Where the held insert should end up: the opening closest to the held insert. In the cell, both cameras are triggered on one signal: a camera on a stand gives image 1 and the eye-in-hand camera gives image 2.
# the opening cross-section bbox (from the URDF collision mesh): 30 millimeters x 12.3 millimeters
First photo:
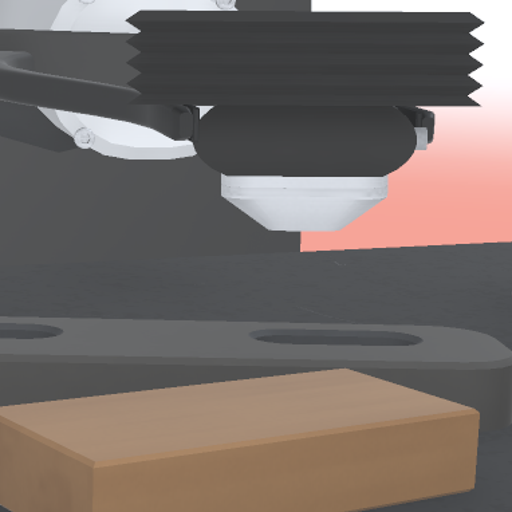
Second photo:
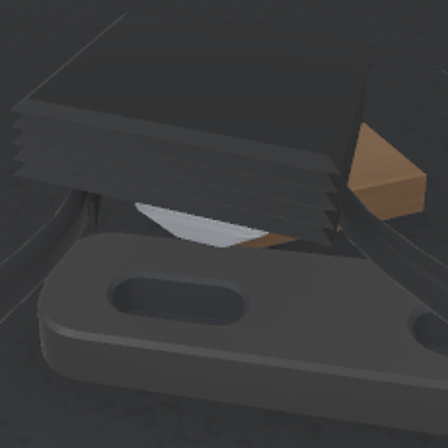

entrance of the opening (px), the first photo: (336, 337)
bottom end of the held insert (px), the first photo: (304, 229)
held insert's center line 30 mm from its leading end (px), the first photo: (305, 58)
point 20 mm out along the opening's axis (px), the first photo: (341, 227)
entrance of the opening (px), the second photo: (177, 296)
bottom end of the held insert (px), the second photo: (202, 234)
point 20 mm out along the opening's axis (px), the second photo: (175, 219)
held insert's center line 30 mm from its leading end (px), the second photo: (207, 105)
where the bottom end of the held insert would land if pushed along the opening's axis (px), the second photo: (203, 310)
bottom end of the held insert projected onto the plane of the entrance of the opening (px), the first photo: (299, 333)
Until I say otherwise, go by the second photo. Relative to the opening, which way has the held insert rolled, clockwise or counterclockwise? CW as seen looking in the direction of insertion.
clockwise
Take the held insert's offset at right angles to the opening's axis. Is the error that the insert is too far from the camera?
No
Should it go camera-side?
No.
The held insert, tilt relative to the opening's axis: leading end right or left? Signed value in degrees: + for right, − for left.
-2
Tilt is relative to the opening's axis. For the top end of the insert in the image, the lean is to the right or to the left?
right
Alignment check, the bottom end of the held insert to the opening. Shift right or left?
left
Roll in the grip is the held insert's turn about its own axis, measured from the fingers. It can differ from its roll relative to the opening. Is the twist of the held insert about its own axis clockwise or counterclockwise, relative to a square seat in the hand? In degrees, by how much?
clockwise, 20 degrees
